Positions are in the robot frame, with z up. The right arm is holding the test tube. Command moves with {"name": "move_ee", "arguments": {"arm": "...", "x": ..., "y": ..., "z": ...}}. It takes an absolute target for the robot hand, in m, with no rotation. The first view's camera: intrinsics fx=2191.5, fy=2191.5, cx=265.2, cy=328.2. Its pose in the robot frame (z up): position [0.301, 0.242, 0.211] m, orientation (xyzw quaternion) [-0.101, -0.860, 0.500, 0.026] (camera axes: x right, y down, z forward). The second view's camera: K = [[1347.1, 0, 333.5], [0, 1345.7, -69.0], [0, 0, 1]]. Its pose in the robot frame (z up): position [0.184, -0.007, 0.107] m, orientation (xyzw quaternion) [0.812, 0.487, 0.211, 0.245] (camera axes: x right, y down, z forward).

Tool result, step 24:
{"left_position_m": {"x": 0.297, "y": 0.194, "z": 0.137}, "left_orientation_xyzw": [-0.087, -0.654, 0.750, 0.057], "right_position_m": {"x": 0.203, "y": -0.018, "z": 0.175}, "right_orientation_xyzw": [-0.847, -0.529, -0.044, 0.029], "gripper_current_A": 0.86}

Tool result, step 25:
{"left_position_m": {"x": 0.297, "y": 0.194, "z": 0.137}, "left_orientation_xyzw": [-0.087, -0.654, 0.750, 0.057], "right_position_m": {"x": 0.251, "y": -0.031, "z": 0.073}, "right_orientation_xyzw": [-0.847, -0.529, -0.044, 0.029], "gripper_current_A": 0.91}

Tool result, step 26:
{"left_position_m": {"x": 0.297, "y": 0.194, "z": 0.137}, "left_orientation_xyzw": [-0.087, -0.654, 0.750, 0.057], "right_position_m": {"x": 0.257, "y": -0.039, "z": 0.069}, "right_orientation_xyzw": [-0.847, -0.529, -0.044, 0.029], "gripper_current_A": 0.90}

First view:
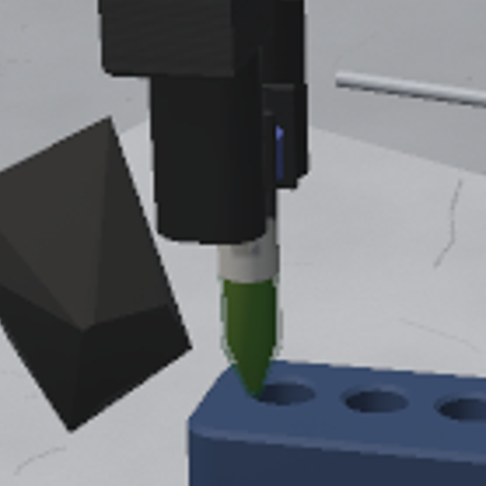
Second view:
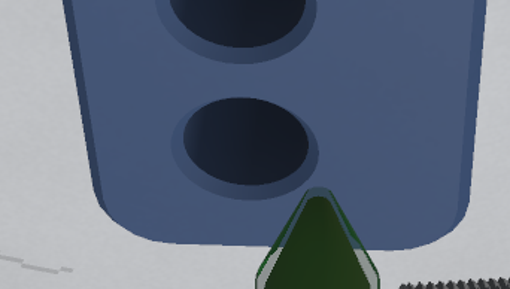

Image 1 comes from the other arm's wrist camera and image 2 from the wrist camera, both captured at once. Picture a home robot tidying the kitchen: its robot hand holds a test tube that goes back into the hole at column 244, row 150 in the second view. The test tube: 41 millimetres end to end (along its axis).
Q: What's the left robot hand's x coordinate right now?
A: 0.297

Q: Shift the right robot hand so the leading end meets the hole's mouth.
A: {"name": "move_ee", "arguments": {"arm": "right", "x": 0.252, "y": -0.042, "z": 0.067}}
